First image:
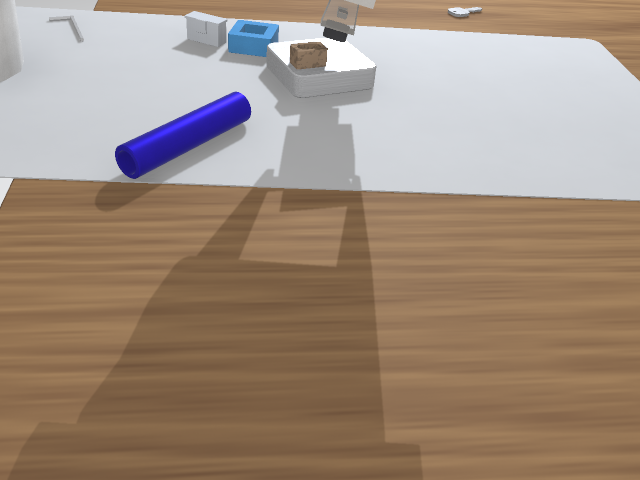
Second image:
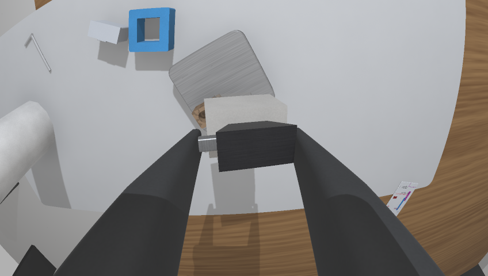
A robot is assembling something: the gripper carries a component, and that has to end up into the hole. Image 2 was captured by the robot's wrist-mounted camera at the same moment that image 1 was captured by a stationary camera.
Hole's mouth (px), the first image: (309, 46)
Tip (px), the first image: (333, 38)
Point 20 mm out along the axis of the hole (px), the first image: (310, 20)
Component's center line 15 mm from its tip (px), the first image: (339, 19)
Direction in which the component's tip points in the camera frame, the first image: [-0.28, 0.82, 0.50]
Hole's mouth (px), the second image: (209, 114)
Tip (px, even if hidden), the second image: (231, 103)
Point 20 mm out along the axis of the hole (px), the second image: (205, 124)
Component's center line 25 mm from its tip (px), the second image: (236, 112)
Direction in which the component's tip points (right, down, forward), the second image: [-0.19, -0.37, 0.91]
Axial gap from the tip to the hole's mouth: 4 mm
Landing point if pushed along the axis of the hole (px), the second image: (231, 102)
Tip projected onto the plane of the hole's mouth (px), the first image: (333, 43)

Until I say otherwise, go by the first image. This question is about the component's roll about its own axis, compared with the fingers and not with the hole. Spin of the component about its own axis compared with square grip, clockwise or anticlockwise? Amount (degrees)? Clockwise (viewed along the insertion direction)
1° anticlockwise

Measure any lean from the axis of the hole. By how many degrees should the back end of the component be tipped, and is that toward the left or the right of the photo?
12°, toward the left.

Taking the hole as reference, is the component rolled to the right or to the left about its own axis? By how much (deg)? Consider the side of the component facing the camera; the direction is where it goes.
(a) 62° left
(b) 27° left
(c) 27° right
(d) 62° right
b

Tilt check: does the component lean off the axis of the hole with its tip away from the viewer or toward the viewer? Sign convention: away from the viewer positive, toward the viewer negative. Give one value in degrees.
-6

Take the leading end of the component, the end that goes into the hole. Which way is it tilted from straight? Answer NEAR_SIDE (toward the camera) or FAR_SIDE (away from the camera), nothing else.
NEAR_SIDE

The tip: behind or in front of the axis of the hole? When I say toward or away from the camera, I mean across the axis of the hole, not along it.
Behind

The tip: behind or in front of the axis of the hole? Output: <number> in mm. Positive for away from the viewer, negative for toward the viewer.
10

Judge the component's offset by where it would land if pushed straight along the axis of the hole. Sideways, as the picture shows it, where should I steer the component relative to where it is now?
Further left

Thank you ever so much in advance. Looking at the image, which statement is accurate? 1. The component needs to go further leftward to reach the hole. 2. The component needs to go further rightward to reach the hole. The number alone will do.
1

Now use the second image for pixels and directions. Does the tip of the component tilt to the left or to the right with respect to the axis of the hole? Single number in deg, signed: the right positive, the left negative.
-9

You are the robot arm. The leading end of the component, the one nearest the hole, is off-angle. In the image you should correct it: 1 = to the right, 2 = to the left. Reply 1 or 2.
1

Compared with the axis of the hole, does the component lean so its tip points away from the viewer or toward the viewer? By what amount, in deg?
10° away

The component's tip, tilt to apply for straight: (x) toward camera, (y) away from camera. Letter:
x
